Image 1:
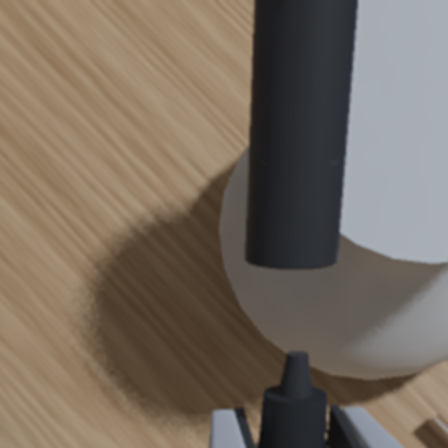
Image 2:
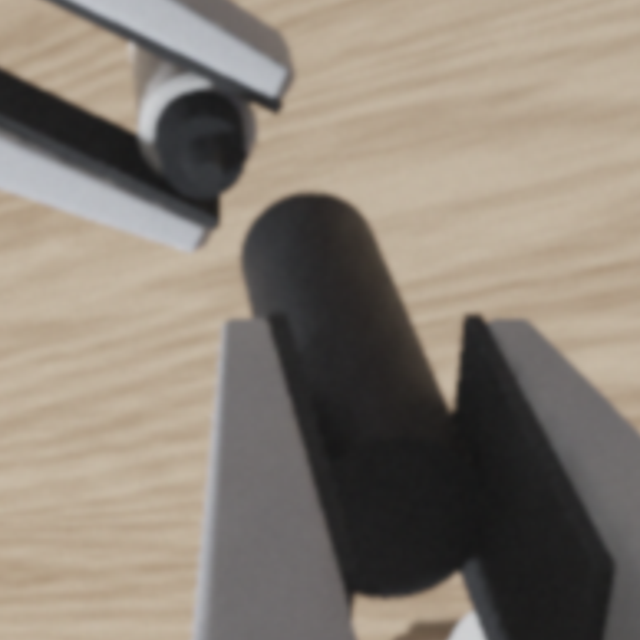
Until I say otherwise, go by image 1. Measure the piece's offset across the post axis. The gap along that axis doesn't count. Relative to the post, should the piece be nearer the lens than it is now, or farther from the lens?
Nearer
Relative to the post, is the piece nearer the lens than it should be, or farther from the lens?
Farther
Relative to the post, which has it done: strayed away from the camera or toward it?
away
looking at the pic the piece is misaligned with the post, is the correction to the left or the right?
to the right
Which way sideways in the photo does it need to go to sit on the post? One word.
right
